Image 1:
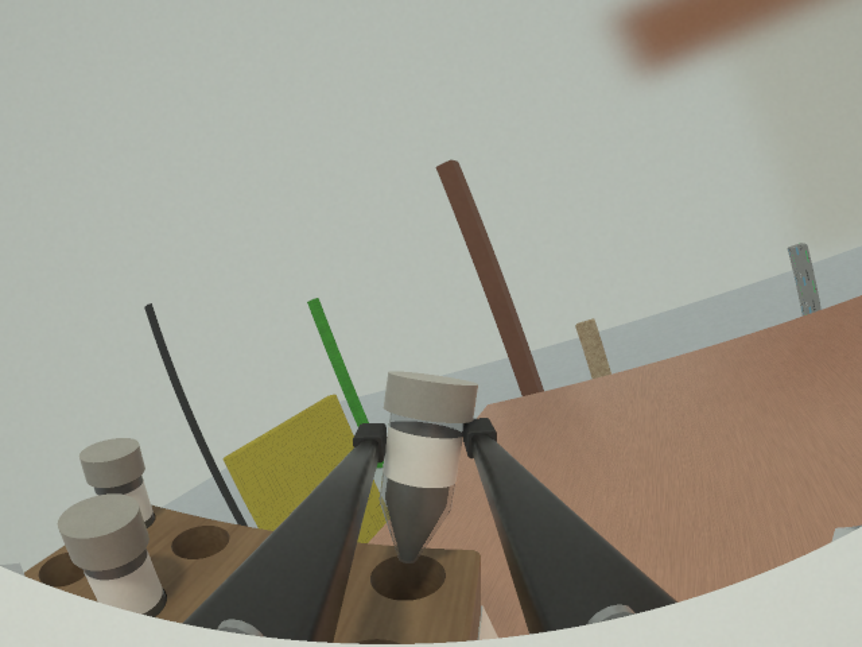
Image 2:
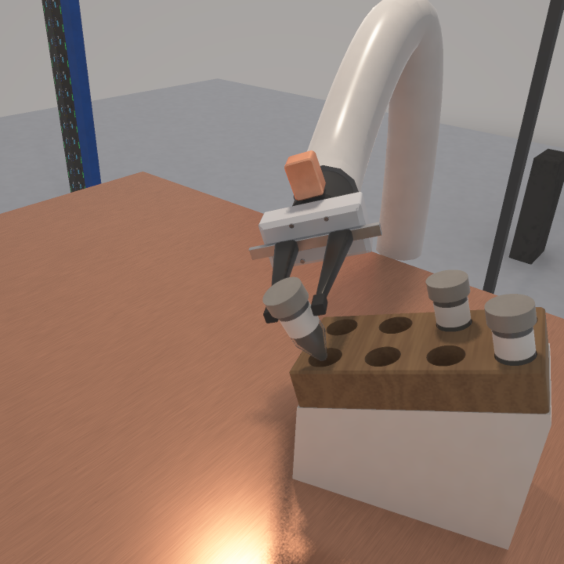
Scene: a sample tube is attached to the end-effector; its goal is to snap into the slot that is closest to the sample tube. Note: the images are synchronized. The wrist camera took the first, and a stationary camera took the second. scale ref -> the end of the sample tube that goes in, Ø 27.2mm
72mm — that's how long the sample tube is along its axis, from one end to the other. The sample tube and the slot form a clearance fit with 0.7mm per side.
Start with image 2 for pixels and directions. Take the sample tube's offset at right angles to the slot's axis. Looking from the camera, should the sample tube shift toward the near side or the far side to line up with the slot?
Far side

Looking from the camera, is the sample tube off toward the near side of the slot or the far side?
Near side

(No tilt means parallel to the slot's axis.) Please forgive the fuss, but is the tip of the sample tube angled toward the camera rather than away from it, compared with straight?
No

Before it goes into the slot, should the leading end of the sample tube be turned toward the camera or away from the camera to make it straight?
toward

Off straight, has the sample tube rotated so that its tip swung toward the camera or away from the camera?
Away from the camera

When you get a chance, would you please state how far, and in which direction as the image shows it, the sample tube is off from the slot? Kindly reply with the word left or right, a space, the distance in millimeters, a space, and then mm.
left 1.7 mm

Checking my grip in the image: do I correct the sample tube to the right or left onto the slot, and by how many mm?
Right, 1.7 mm

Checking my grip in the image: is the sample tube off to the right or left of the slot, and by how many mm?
Left, 1.7 mm

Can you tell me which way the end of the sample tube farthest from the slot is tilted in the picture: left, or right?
Left

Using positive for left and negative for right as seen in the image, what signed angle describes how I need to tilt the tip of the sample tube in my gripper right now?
14°
